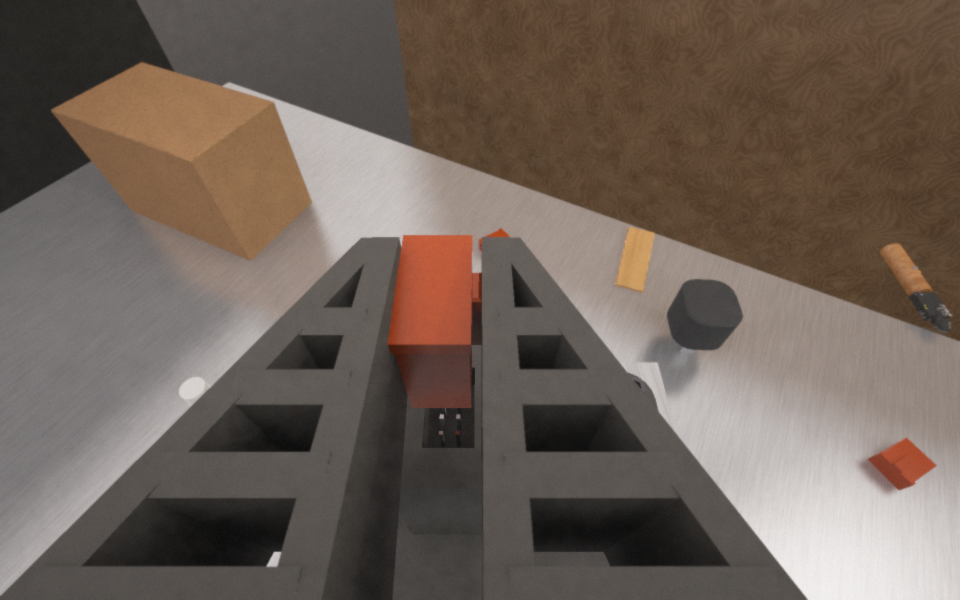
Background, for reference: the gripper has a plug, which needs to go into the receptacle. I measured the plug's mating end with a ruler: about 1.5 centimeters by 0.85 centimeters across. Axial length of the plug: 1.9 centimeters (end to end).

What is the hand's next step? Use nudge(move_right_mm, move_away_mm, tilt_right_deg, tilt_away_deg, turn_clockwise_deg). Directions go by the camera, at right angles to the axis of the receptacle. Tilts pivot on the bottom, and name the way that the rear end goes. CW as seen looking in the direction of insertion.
nudge(0.0, 0.2, 0, 0, 0)
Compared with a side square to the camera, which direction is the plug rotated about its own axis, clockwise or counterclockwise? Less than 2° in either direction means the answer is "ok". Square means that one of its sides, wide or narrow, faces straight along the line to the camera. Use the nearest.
clockwise
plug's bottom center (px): (443, 362)
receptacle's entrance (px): (449, 405)
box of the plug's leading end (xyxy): [411, 321, 472, 408]
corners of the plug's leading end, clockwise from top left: (419, 321), (472, 321), (471, 408), (411, 408)
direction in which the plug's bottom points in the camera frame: [0.00, 0.60, 0.80]
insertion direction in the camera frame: [0.00, 0.60, 0.80]
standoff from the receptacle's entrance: 16.3 mm
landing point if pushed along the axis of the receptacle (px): (449, 406)
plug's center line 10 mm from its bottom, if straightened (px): (439, 325)
